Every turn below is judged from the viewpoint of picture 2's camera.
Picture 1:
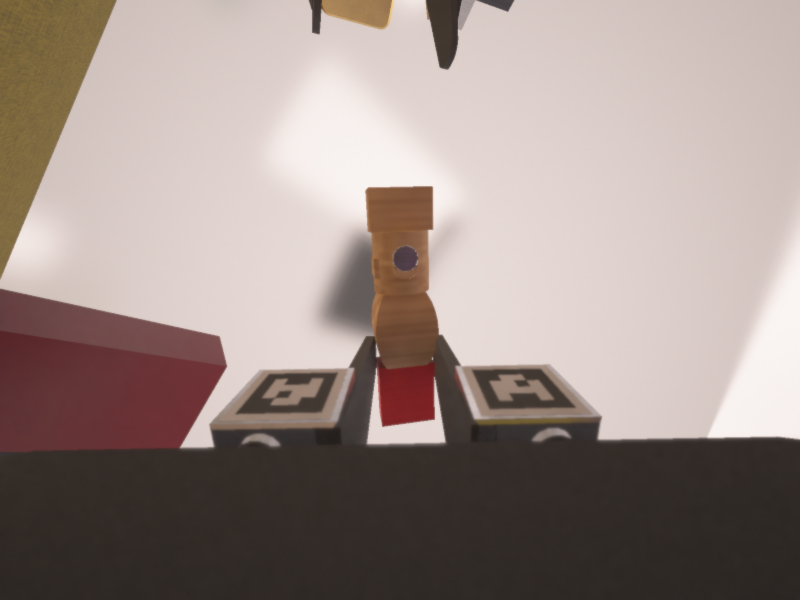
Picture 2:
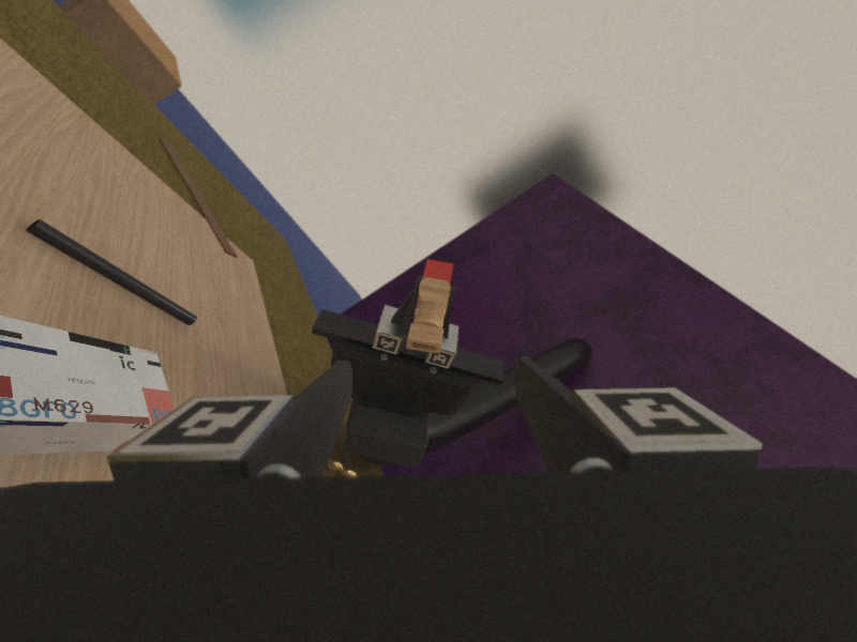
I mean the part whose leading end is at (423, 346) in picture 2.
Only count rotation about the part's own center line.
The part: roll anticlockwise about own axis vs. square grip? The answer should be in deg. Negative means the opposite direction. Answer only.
9.5
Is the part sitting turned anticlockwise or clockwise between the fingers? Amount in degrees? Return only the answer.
anticlockwise, 9.5°
